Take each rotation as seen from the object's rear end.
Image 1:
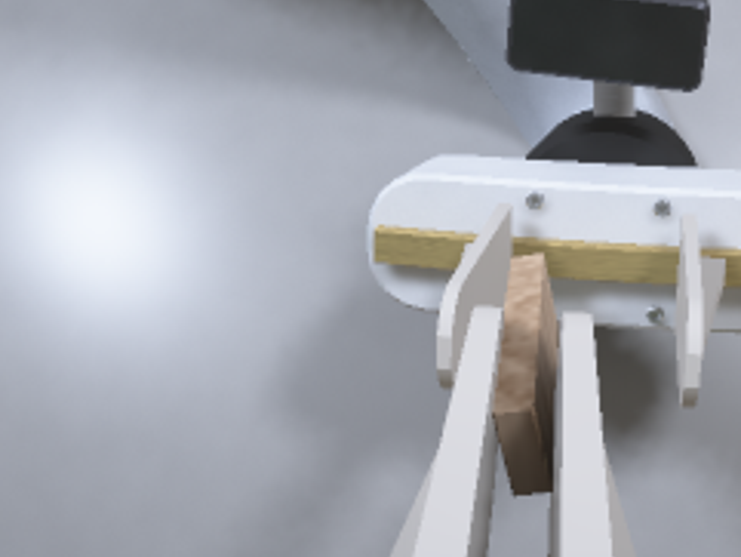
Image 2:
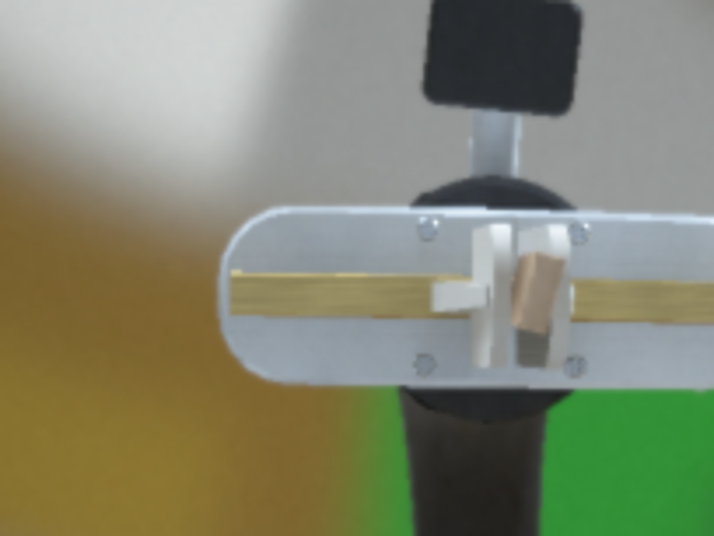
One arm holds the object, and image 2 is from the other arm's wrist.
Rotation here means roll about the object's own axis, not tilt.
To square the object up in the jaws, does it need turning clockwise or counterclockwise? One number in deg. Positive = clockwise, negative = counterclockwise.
13
